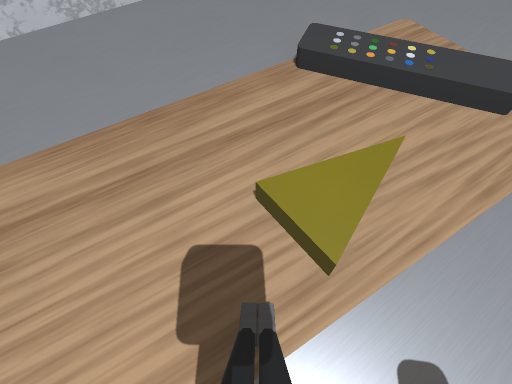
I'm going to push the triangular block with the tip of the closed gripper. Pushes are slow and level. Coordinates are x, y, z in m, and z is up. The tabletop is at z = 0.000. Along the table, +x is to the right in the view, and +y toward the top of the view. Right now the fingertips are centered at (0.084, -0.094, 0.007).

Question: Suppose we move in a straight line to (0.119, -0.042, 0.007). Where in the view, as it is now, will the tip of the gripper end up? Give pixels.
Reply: (315, 218)

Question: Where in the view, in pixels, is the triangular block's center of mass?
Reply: (332, 196)

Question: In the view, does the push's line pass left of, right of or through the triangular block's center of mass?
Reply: Through it

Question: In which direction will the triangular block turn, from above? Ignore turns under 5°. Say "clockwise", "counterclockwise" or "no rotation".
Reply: no rotation
